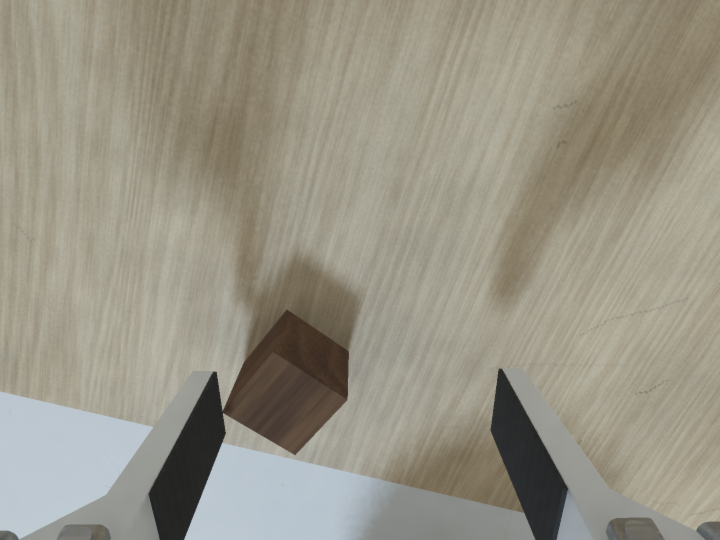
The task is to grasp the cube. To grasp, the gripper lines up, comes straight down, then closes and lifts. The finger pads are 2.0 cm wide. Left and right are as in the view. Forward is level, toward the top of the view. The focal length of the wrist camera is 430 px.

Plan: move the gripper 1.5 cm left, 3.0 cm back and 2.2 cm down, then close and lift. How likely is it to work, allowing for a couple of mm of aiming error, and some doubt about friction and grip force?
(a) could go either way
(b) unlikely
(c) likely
b
